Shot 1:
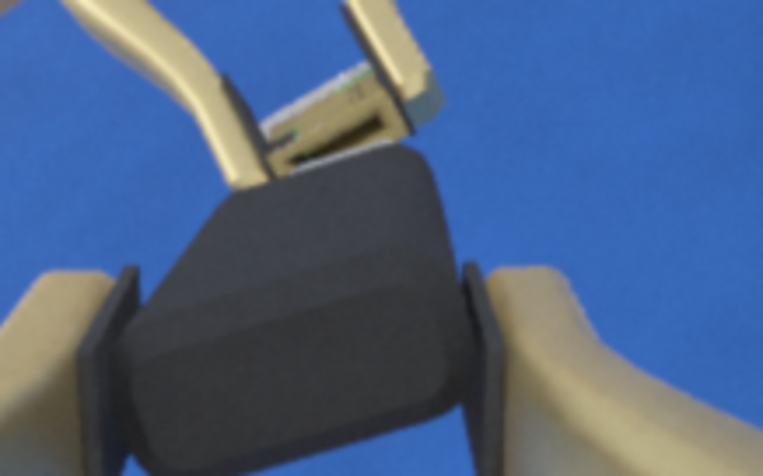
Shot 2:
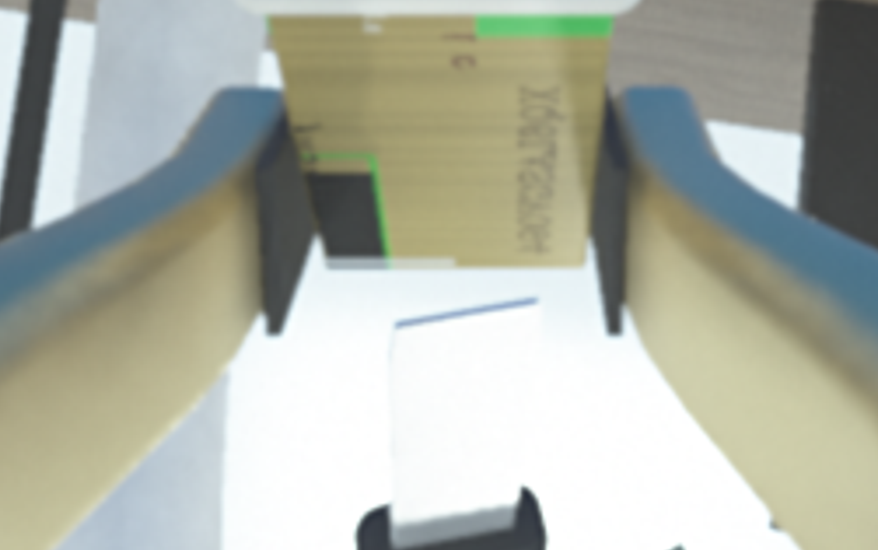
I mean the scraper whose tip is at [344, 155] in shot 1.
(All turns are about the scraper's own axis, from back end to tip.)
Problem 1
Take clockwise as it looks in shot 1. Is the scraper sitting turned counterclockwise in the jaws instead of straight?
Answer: Yes
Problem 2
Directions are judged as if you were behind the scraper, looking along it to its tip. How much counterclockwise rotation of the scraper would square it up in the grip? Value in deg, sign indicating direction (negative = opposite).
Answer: -17.1
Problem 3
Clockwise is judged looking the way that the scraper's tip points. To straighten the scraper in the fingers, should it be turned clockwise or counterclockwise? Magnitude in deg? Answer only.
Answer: 17.1° clockwise
